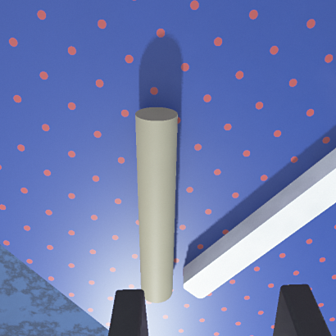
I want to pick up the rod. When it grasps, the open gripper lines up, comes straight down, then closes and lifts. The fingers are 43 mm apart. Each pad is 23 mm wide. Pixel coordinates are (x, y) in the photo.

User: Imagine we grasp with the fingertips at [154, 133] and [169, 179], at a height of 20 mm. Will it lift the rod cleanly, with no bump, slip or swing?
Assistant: No.
